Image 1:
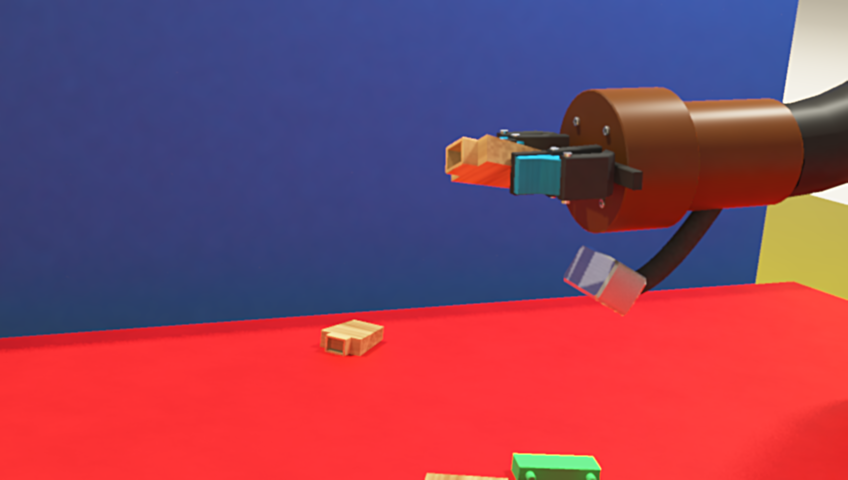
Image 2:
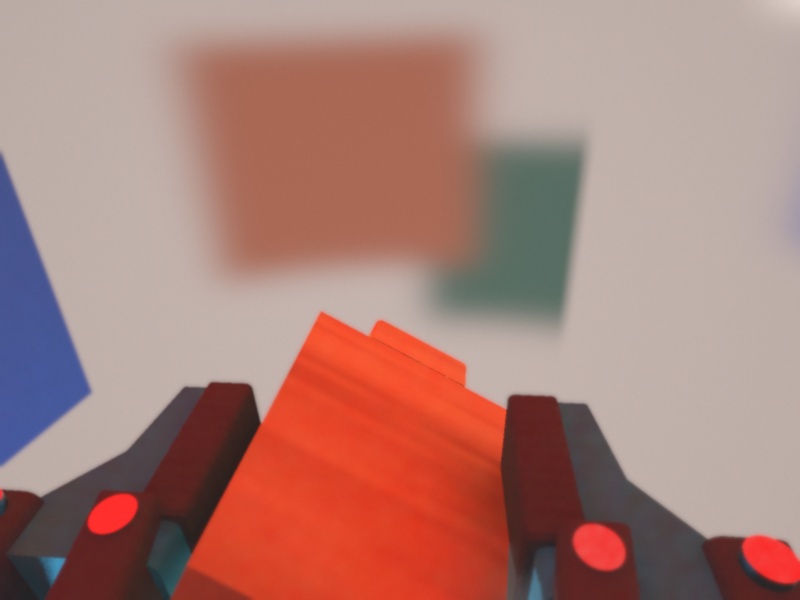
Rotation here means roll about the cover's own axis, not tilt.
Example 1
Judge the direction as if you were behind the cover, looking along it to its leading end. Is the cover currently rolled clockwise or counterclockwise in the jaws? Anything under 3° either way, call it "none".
Clockwise
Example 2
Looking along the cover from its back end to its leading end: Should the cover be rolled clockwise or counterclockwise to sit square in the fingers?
Counterclockwise
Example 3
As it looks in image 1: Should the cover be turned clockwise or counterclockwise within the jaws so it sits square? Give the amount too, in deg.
Clockwise, 28°
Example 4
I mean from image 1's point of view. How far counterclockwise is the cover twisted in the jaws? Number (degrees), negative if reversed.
+28
